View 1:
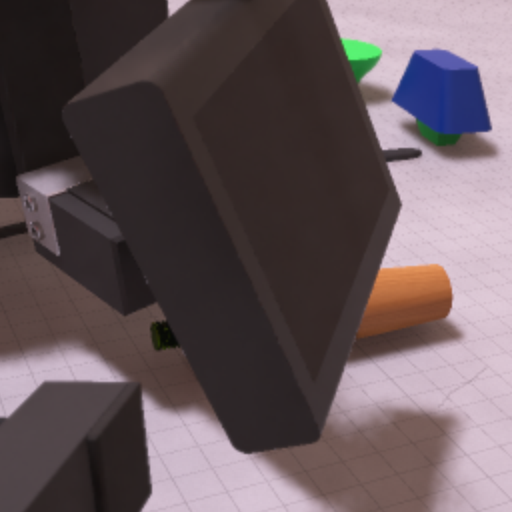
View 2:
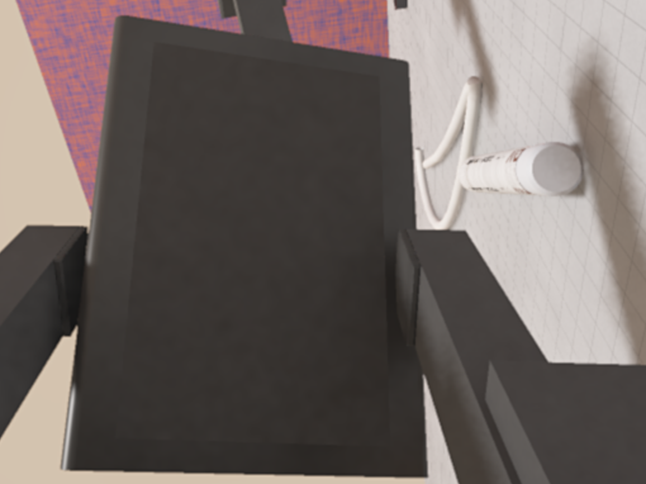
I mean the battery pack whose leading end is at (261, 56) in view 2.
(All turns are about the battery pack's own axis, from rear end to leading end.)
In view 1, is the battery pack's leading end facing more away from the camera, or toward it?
toward
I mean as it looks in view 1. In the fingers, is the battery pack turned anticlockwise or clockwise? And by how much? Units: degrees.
anticlockwise, 18°
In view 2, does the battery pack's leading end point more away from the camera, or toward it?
away
